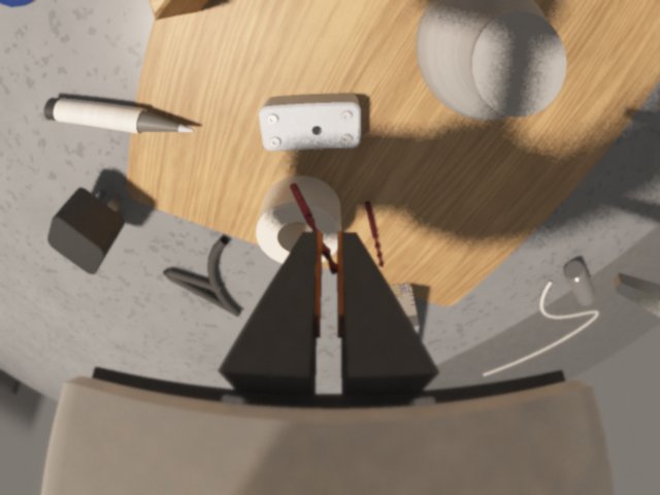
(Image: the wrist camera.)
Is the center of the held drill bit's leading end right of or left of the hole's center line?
Left

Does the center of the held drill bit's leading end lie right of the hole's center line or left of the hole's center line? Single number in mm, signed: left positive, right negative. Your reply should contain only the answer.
5.9

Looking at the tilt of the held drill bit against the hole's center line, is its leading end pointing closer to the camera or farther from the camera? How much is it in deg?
Farther, 5°

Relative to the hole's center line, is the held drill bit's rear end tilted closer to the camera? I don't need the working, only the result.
Yes

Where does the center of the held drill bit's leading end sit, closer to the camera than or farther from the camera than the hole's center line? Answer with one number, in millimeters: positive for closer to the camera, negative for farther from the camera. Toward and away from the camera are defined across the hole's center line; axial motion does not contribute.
-19.9

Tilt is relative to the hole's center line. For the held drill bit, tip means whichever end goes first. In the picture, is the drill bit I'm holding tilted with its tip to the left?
Yes

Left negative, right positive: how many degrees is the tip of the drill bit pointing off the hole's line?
-19°

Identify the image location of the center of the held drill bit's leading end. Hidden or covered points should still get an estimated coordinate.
[293, 186]

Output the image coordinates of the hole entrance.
[316, 130]

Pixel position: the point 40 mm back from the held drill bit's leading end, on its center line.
[326, 251]

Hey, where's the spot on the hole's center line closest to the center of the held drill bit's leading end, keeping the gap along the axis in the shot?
[315, 142]

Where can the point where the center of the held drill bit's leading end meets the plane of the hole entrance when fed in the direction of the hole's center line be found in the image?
[295, 171]

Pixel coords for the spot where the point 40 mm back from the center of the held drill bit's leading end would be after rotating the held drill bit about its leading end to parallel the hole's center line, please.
[280, 259]

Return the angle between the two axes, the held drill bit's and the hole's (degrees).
20°
